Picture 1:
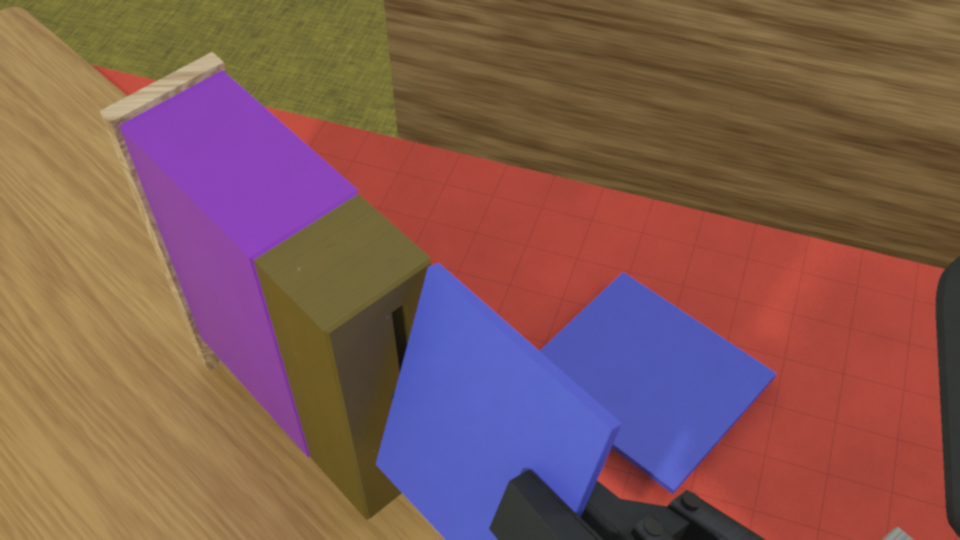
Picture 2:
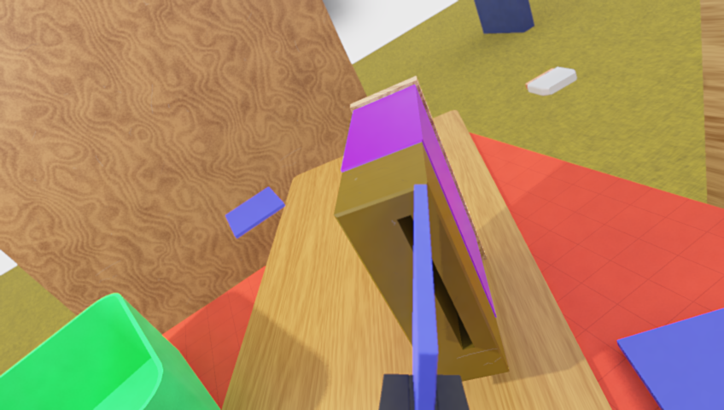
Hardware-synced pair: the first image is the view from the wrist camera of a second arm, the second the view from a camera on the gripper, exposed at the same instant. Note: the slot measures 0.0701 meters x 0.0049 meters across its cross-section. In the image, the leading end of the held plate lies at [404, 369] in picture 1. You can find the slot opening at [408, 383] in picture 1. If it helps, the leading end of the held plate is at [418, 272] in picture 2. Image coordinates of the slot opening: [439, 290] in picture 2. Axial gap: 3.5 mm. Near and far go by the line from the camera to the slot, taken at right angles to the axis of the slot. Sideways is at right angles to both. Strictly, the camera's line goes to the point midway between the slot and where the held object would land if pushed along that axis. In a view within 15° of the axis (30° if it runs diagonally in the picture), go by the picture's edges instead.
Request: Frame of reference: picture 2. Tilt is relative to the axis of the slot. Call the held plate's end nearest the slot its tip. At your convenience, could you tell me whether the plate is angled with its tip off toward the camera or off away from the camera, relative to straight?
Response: Away
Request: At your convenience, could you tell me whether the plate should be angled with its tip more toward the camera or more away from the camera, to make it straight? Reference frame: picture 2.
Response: Toward
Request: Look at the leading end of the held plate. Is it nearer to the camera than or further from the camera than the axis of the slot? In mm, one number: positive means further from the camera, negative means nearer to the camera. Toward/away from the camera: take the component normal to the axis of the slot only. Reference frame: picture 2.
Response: -12.7
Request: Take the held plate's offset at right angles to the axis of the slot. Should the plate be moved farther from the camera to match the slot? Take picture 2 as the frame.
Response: Yes
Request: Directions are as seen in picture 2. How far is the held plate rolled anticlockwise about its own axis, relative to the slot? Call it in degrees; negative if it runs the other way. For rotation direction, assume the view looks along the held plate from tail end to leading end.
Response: -22
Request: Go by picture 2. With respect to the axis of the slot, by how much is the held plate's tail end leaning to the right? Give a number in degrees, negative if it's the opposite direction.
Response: -2
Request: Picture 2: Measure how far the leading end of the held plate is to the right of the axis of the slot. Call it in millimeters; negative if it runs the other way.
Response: -6.7
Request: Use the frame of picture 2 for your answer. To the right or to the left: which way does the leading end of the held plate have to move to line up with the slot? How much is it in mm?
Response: 6.7 mm right
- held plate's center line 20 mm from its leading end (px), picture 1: [454, 418]
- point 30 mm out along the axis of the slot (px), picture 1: [482, 456]
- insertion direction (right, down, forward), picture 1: [-0.67, -0.58, 0.47]
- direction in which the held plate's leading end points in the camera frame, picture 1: [-0.65, -0.56, 0.51]
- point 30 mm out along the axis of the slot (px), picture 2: [448, 361]
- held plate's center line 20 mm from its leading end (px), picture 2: [419, 316]
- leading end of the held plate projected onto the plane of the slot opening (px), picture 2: [418, 265]
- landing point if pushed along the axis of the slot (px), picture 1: [396, 361]
